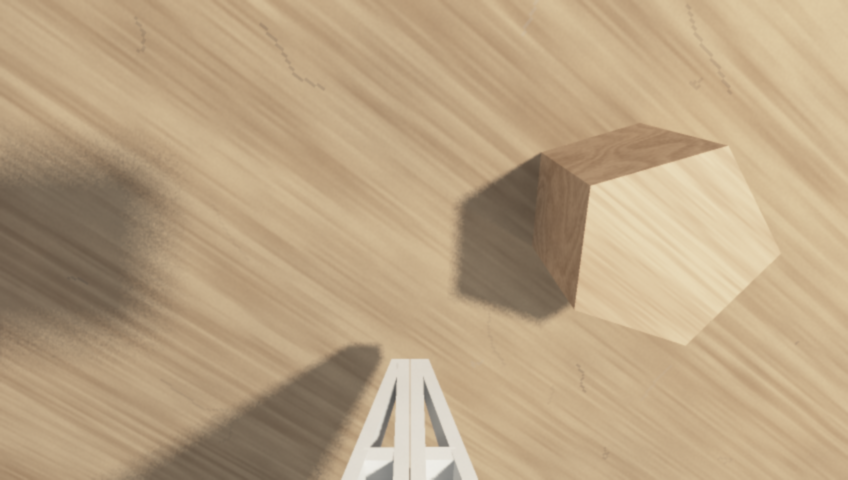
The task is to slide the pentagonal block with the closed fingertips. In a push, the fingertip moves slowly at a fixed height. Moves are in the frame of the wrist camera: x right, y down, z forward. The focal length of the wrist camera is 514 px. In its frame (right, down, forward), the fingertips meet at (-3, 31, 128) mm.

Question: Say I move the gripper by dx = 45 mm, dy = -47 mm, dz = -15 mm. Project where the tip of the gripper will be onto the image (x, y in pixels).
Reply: (614, 168)

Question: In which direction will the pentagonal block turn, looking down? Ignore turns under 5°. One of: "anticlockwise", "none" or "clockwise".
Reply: clockwise

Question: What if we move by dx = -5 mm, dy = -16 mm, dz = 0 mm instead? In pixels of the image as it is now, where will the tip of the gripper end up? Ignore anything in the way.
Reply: (389, 301)

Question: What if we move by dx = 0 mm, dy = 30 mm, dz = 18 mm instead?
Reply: (411, 456)
